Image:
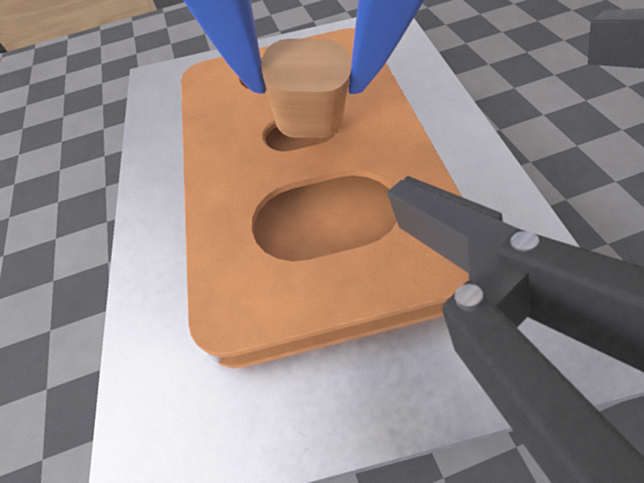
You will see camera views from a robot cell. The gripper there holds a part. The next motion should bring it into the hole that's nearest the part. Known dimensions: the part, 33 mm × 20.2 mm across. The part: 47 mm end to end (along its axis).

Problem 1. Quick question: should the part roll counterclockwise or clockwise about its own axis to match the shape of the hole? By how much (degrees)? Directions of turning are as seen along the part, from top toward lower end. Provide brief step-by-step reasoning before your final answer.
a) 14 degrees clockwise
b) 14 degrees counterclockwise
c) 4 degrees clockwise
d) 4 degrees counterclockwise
Across its lower end, its midline runs from x=275, y=117 to x=342, y=117
Matched to the hole, that would run from x=276, y=125 to x=341, y=109
So it's rolled about 14° clockwise
Final answer: b
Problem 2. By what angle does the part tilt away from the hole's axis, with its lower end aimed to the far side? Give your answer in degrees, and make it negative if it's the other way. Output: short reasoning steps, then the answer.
If it were straight, the part would be seen about 52° from end-on
It's seen about 23° from end-on
Its top leans 52 - 23 = 29° to the near side, so its lower end points to the far side
Final answer: 29
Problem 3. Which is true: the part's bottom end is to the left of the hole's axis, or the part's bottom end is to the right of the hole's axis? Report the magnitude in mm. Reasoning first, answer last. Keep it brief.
Lower end at x=308, y=117, hole at x=300, y=129
Gap along the axis ≈ 5.8 mm
Pushed straight in, it lands at x=310, y=127
Its miss has a component of 10.0 px right
Scale that way ≈ 2.01 px/mm
Offset = 10.0 / 2.01 = 5.0 mm
Final answer: 5.0 mm right
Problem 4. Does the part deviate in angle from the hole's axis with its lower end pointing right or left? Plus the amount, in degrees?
2 degrees left
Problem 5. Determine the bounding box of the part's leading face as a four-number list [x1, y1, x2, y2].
[275, 97, 342, 137]
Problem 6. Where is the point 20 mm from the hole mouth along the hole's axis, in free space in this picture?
x=294, y=95
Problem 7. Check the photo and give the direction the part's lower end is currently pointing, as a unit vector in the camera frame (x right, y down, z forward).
[-0.01, 0.09, 1.00]
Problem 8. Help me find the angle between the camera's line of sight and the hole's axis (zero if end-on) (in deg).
50
